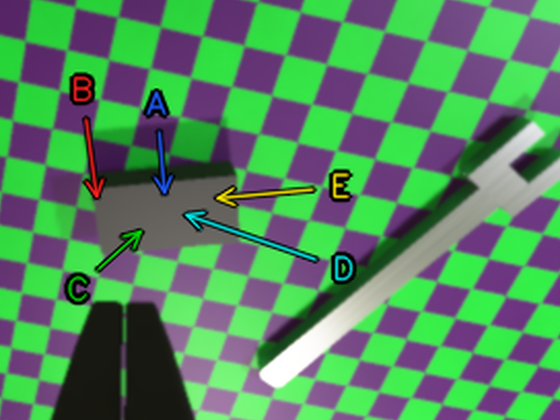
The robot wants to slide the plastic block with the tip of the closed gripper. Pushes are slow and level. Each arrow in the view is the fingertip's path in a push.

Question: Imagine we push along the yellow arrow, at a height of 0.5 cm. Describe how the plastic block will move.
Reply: It slides along with almost no turn.
